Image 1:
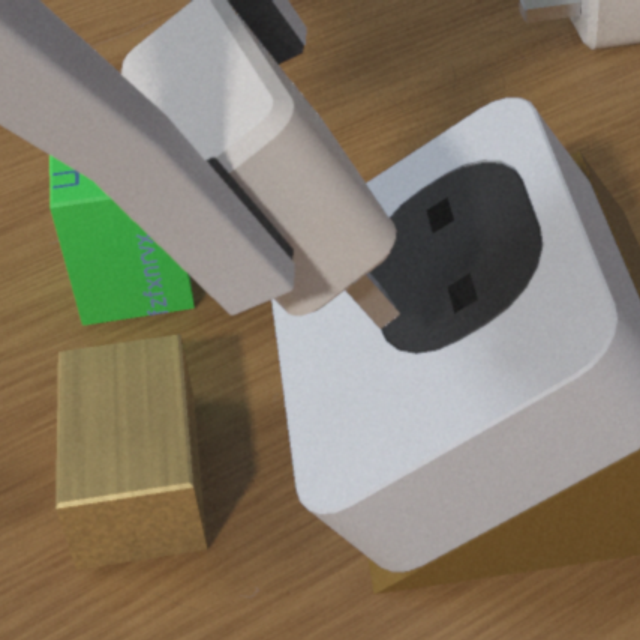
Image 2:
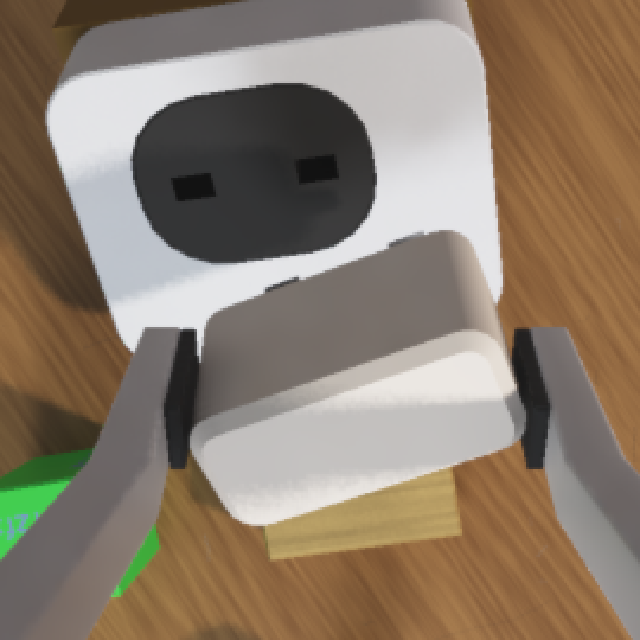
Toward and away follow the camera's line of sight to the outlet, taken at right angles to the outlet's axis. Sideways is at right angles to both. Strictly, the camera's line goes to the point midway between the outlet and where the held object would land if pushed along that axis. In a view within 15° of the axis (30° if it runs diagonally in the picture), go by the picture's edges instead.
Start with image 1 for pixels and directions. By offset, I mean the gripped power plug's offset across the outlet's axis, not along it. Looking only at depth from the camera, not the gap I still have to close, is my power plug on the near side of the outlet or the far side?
It's on the near side.
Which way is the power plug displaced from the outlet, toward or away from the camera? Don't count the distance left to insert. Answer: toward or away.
toward
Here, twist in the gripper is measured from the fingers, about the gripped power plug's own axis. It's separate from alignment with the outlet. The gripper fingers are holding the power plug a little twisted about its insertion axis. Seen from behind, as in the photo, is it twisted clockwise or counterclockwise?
Counterclockwise
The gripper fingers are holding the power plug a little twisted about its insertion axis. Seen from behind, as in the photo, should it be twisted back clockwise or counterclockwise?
Clockwise
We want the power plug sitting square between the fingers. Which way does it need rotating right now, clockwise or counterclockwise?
It needs rotating clockwise, by 22°.
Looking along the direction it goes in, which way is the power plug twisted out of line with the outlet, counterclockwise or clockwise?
It's twisted 13° counterclockwise out of line.
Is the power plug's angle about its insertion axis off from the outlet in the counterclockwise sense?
Yes.
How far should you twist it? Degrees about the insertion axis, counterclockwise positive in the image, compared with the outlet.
-13
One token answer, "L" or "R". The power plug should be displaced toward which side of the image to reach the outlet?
R
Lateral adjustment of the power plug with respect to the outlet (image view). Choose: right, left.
Right
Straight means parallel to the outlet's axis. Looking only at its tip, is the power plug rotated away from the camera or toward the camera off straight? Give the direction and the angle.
Away from the camera, 3°
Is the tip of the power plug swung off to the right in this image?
No.
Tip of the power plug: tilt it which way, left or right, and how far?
3° to the right
